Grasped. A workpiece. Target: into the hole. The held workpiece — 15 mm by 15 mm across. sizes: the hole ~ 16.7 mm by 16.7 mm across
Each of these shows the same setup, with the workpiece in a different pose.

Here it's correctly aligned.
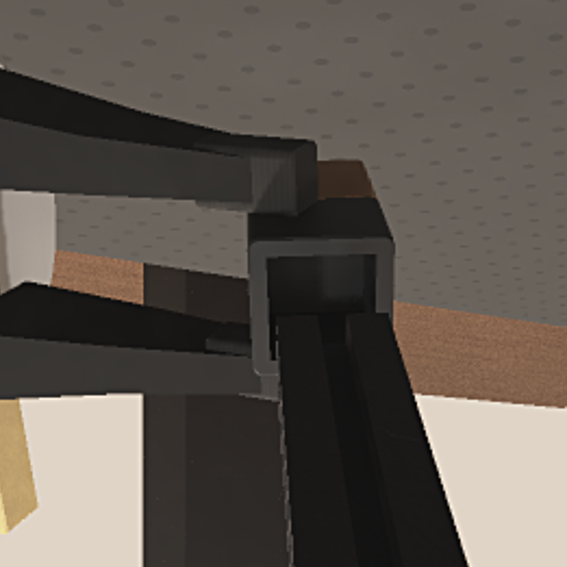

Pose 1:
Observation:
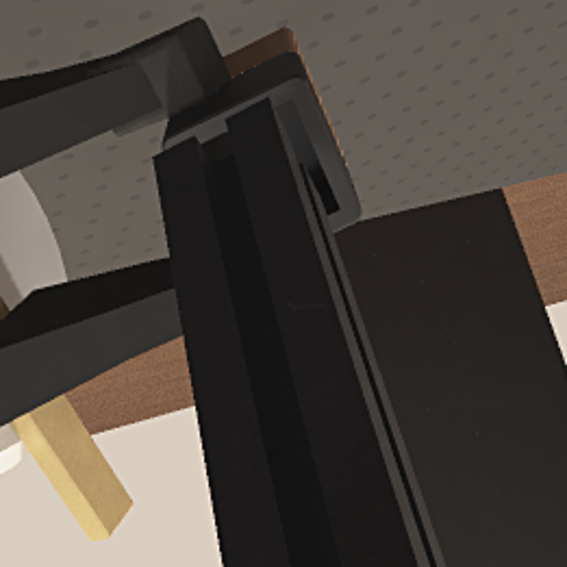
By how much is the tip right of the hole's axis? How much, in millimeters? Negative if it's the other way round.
-3

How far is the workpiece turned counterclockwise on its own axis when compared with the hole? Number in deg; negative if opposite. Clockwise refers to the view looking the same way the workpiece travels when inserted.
+2

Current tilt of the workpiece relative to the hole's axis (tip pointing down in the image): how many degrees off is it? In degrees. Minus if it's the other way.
-18

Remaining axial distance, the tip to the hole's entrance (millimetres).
Hard to tell from nearly end-on: probably 14 to 31 mm. A look from the side would settle it.

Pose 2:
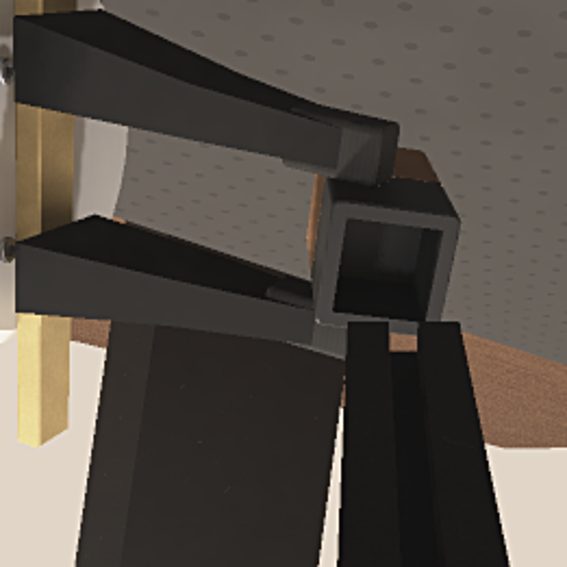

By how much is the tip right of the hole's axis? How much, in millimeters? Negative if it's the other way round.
-2

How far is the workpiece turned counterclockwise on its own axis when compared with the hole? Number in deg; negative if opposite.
+9

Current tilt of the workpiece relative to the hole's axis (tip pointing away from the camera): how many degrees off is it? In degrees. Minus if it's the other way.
+2
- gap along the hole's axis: 43 mm

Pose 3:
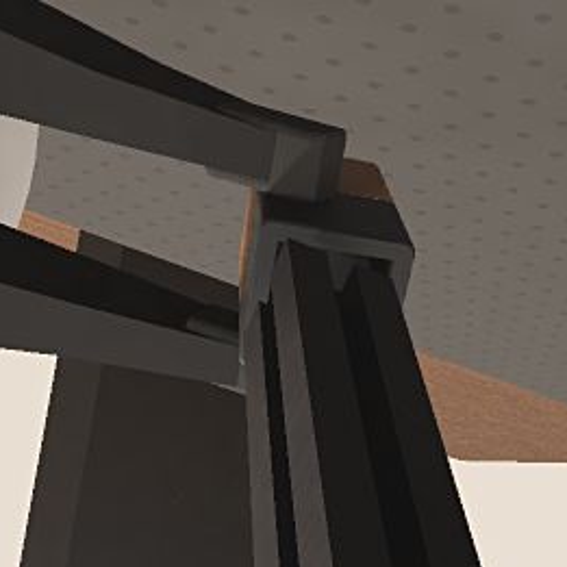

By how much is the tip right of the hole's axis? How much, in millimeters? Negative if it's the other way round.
-1

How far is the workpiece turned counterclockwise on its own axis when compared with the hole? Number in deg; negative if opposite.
-13

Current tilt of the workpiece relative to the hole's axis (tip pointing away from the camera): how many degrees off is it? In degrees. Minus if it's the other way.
-6
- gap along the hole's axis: 12 mm

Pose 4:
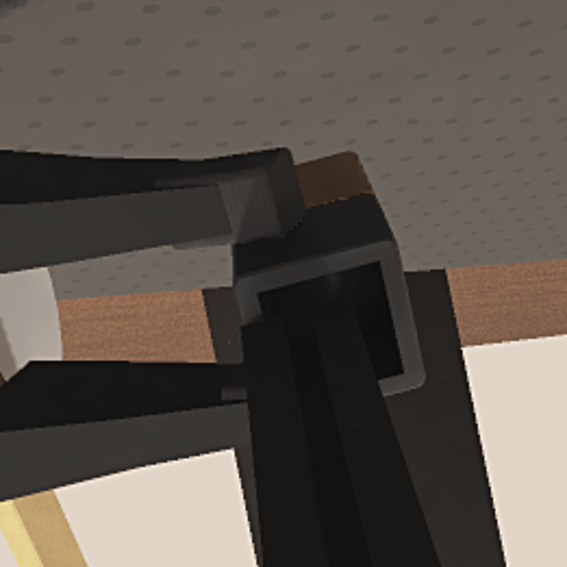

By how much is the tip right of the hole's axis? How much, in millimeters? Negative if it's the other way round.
-4

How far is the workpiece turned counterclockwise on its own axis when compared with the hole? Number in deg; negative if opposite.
+1

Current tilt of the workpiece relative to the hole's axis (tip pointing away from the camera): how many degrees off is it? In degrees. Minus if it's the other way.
0
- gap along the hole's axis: 0 mm

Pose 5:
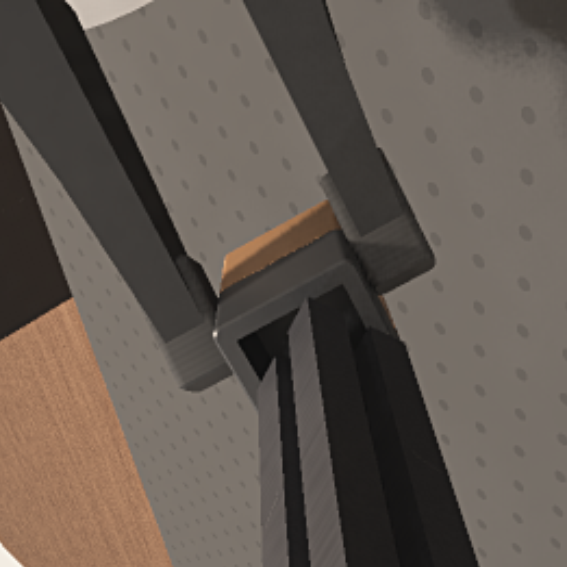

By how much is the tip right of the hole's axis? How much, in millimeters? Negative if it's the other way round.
+2

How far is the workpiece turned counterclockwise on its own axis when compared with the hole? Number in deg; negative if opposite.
+35

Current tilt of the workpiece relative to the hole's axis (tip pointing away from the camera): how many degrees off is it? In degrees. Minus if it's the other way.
-6
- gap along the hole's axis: 4 mm

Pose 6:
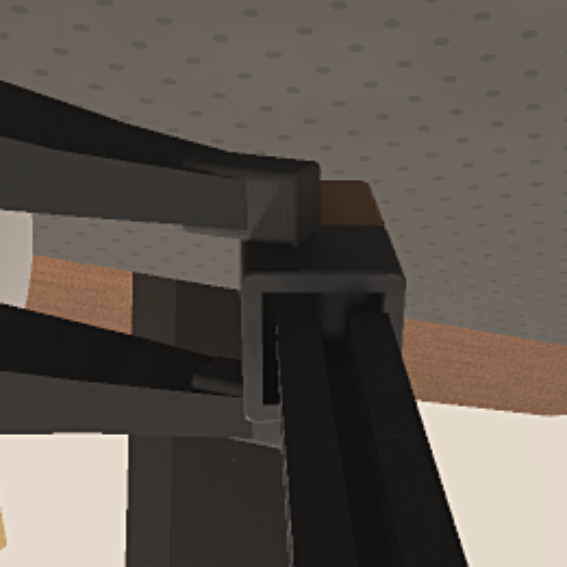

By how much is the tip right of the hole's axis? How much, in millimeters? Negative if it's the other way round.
+1

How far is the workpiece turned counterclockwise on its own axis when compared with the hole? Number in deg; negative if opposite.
+1

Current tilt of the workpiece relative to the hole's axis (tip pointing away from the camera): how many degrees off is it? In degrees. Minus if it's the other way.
0
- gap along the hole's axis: 2 mm

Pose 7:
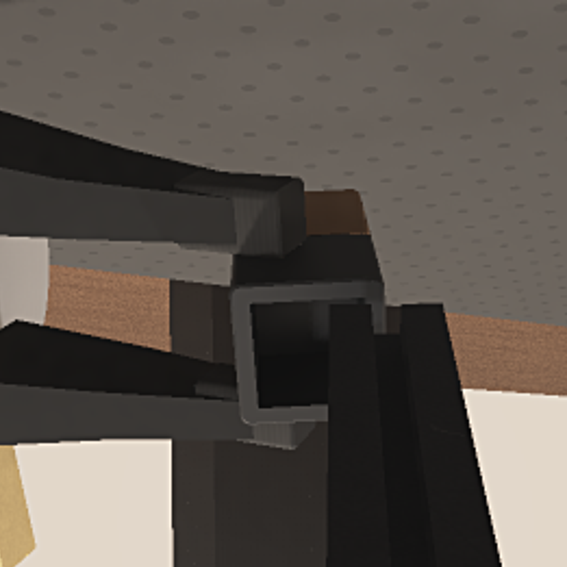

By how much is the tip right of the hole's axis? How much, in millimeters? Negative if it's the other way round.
+10

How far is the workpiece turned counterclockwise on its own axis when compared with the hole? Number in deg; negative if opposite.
-2

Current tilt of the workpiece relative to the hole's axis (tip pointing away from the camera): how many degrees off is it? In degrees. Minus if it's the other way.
0
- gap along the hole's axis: 11 mm
